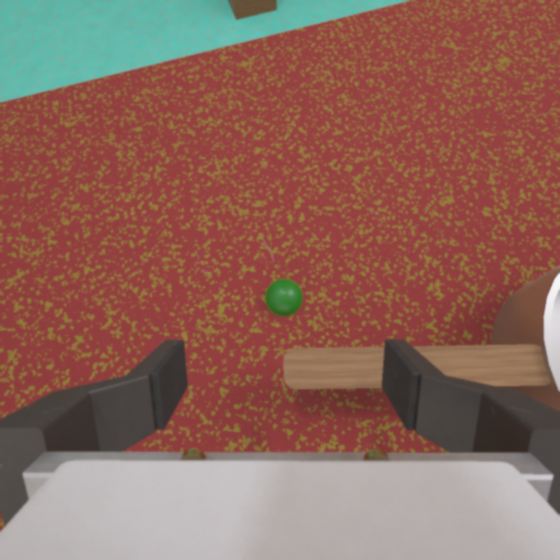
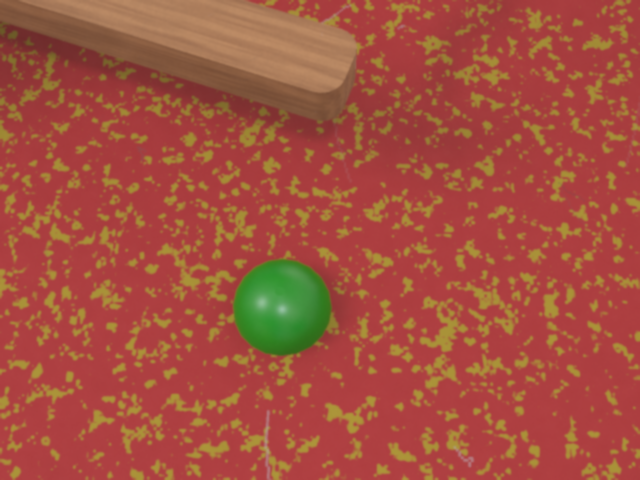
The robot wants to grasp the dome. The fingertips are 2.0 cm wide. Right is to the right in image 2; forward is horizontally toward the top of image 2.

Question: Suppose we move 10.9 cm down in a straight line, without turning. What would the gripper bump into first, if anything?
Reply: The pan
